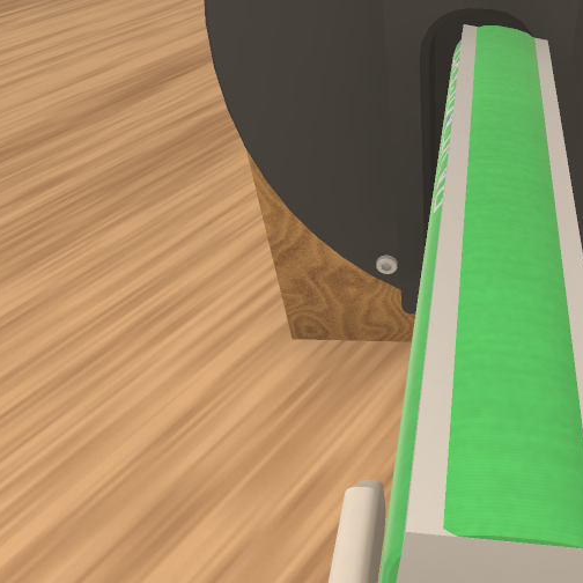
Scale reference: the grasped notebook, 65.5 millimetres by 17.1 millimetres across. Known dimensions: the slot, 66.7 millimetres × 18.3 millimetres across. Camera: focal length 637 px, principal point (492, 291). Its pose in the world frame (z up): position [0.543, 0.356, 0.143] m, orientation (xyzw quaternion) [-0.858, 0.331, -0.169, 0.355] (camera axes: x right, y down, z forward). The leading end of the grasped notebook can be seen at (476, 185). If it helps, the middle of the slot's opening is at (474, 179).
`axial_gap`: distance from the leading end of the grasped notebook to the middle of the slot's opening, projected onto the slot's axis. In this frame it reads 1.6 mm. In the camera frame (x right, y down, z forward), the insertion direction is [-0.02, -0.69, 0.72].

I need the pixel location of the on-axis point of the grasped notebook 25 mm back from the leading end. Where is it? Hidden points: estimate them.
(472, 259)
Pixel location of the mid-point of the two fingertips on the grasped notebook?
(459, 499)
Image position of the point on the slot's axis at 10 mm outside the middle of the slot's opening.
(473, 208)
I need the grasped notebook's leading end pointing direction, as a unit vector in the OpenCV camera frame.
[0.00, -0.66, 0.75]
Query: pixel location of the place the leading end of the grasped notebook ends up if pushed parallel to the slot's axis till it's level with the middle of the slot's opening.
(476, 180)
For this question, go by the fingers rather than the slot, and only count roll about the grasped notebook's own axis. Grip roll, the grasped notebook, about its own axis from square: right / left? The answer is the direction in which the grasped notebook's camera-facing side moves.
right
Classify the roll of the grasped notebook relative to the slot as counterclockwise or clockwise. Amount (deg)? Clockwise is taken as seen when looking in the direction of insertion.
7° clockwise
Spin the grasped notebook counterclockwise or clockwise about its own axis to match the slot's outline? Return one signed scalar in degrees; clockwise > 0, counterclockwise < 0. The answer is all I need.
-7
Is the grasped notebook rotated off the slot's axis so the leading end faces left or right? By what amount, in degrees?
1° right
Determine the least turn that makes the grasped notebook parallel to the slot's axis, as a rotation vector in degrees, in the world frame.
[2, -2, 1]
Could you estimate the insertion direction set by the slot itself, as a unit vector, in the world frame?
[0.67, 0.74, 0.00]
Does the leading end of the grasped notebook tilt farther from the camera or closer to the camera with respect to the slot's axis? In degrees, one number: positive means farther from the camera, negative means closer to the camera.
2
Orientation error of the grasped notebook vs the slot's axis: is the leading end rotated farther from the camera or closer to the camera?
farther
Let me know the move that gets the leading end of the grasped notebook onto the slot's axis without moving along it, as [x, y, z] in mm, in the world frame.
[-0.3, 0.3, 0.1]
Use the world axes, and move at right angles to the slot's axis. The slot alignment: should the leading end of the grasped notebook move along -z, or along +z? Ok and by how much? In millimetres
0.1 mm +z
